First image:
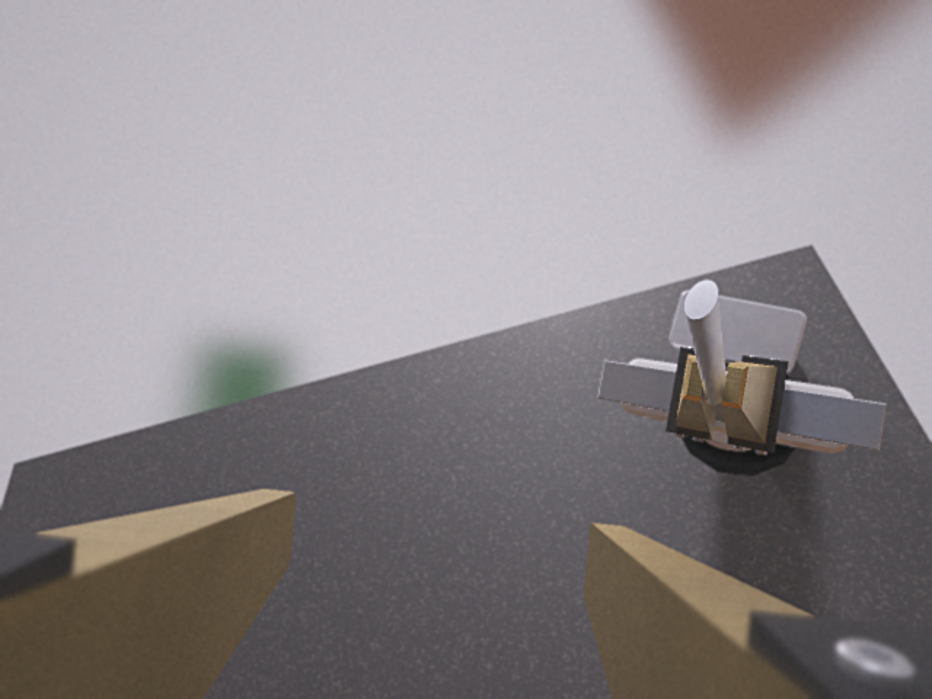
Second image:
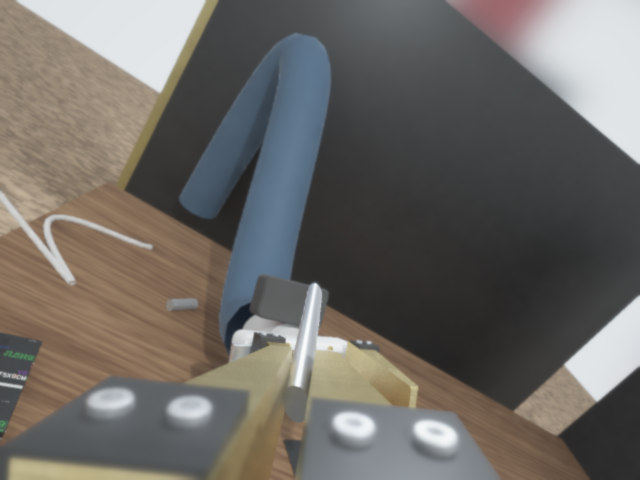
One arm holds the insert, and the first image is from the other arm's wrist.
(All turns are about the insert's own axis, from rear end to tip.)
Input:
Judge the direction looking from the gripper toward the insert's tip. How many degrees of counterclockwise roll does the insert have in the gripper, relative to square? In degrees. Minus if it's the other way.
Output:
+14

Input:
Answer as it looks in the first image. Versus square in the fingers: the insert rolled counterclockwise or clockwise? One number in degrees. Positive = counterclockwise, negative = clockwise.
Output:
-14

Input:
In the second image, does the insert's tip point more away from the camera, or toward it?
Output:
away

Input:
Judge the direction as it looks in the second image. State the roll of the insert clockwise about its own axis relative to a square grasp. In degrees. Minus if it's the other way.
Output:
-14
